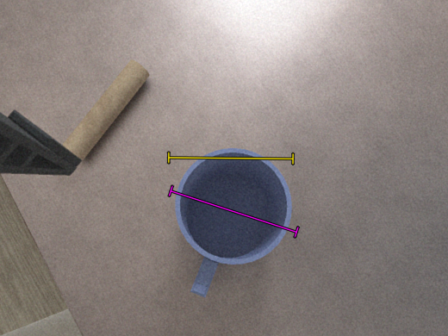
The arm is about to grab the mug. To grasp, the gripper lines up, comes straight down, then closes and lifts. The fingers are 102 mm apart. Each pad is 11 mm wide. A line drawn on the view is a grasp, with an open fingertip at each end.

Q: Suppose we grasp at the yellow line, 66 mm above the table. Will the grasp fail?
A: Yes
